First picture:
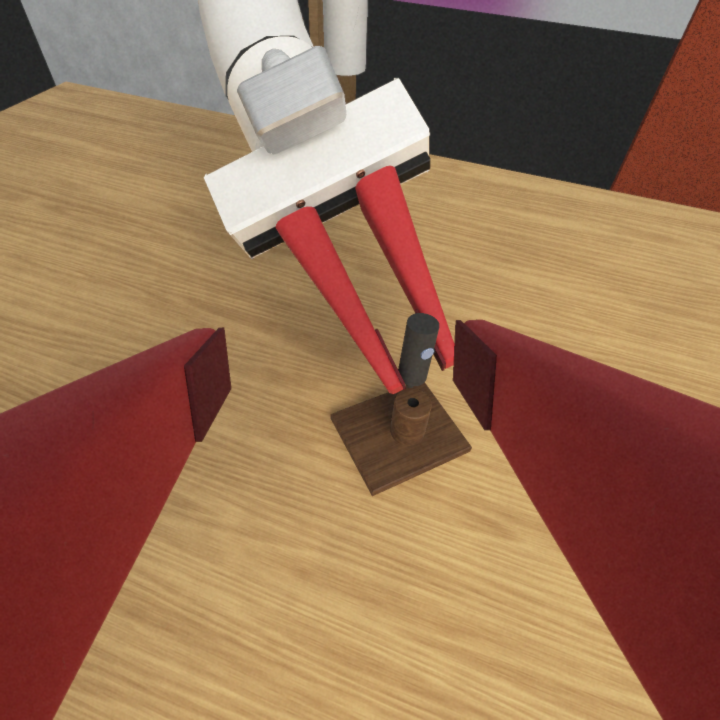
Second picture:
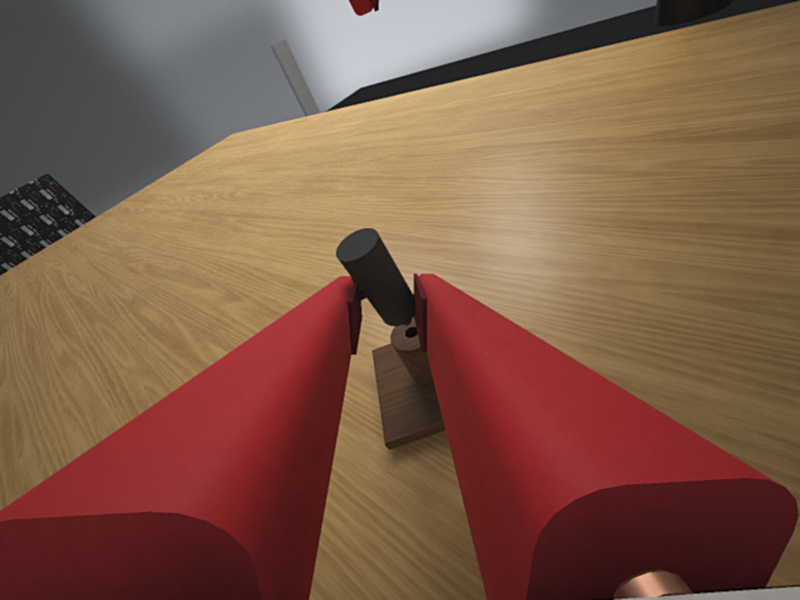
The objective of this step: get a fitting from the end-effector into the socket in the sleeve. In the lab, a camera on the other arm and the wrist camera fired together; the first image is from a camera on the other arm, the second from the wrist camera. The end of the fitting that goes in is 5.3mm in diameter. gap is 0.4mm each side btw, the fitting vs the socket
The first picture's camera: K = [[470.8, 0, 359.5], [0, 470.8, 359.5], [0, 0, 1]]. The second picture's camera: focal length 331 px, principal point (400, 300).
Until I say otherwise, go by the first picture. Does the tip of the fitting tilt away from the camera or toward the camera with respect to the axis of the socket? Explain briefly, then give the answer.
Tip at (409, 385)
30 mm back along its center line: (419, 341)
If it were straight, that would be at (417, 345)
The difference has a component of 3.9 px away from the camera
At about 1.59 px/mm, that's 3.9 / 1.59 = 2.5 mm
Its upper end leans asin(2.5 / 30) = 5° that way, so its tip points toward the camera
So: Toward

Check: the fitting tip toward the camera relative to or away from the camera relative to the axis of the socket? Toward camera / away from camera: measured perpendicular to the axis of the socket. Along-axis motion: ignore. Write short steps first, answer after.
The first picture: tip at (409, 385), socket at (413, 402)
The second picture: tip at (407, 322), socket at (411, 332)
Let g be the gap along the axis, d the offset away from the first picture's camera, and s the offset to the right in the first picture
s ≈ -3.3 mm
In the first picture it looks 8.0 mm out along the axis: 0.59 g + 0.8 d + 0.01 s = 8.0
In the second picture it looks 4.1 mm out along the axis: 0.69 g - 0.48 d + 0.54 s = 4.1
Solving: g = 10.3 mm, d = 2.5 mm
So: Away
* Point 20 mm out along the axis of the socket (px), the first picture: (418, 378)
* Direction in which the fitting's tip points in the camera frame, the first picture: [-0.07, 0.71, 0.70]
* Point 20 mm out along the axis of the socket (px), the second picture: (394, 299)
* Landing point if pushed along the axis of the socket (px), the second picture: (415, 338)
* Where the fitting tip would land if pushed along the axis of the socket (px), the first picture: (407, 397)
